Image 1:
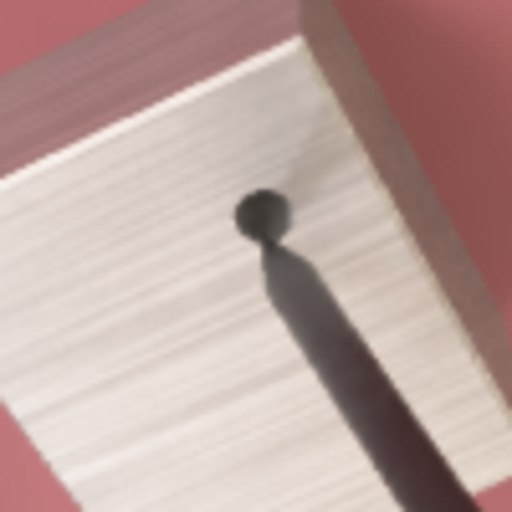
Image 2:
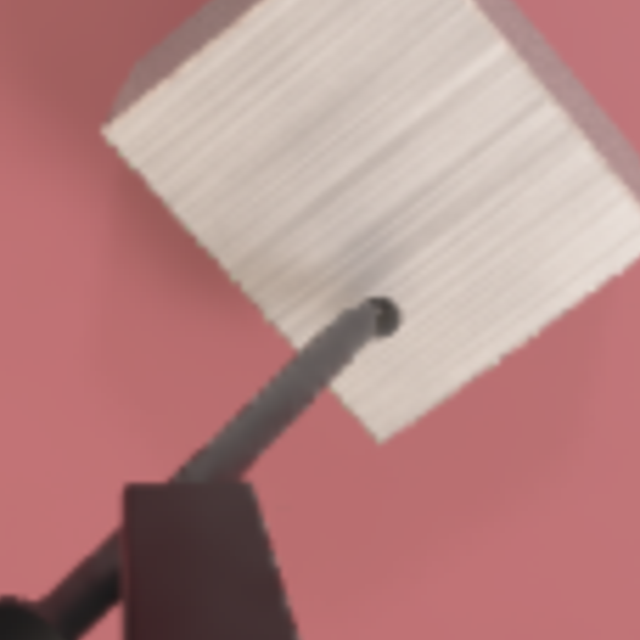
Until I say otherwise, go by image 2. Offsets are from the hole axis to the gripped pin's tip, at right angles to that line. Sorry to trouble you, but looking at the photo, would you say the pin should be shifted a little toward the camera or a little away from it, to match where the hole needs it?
away

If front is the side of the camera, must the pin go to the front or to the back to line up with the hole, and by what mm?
To the back, 1.6 mm.

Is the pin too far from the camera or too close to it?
Too close to the camera, by 1.6 mm.

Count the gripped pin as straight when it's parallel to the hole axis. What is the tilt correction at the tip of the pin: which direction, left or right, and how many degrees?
Left, 19°
